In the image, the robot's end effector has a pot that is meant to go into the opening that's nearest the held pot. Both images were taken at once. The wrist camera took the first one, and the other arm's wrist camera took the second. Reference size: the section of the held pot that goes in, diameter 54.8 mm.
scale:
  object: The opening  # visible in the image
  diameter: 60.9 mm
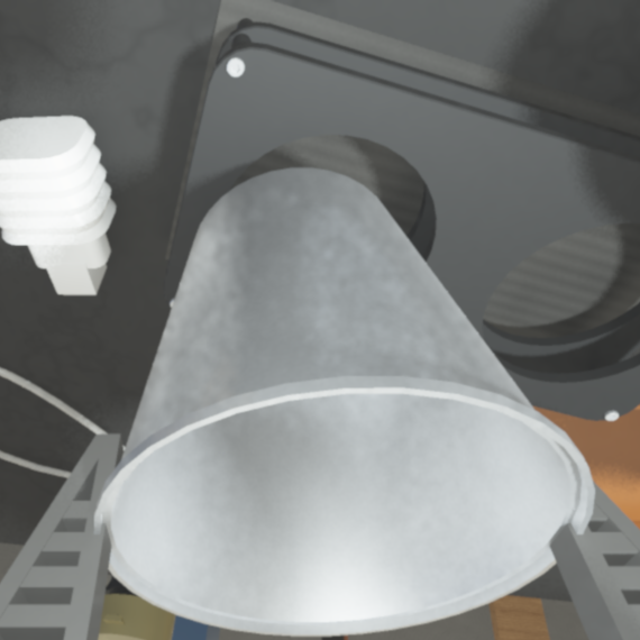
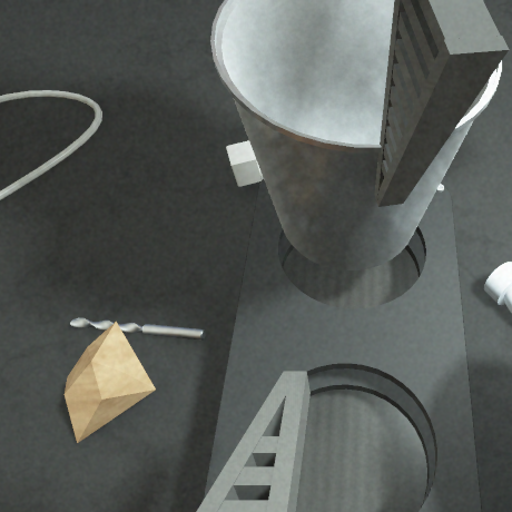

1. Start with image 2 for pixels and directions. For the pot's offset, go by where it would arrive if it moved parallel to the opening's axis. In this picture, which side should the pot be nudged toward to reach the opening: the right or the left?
It should be nudged toward the right.

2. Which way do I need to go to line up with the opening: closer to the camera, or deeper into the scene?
Closer to the camera.

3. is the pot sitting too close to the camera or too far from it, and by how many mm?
too far from the camera, 8.3 mm

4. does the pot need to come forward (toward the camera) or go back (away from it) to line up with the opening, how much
forward, 8.3 mm

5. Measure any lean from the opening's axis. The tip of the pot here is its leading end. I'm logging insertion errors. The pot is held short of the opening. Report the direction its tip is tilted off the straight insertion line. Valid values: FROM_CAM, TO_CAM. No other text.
FROM_CAM

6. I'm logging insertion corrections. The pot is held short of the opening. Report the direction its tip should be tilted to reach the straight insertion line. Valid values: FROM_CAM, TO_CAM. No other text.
TO_CAM

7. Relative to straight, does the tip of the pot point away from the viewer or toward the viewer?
away
